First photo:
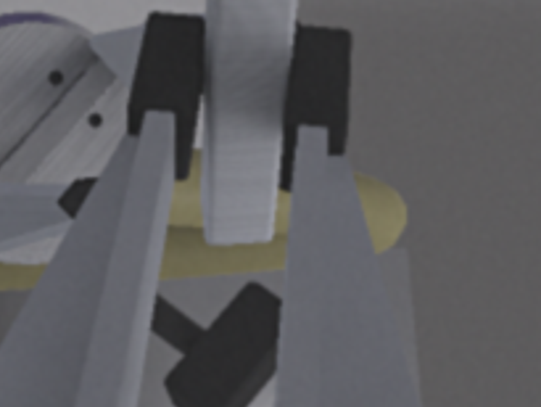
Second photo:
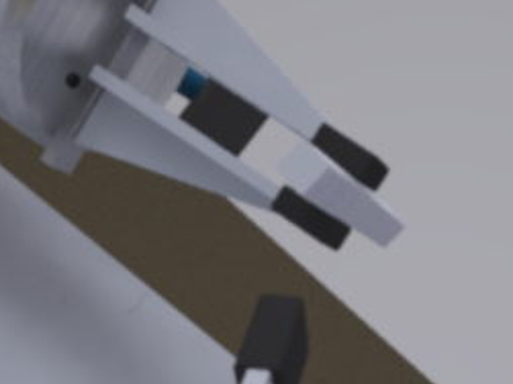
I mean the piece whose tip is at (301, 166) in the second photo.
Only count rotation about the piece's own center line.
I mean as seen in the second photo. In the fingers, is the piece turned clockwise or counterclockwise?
clockwise
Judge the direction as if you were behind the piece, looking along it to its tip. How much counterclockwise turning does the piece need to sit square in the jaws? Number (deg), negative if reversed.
-12
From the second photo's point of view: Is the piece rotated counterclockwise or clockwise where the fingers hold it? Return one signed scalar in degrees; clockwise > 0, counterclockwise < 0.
12
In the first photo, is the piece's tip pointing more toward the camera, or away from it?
away
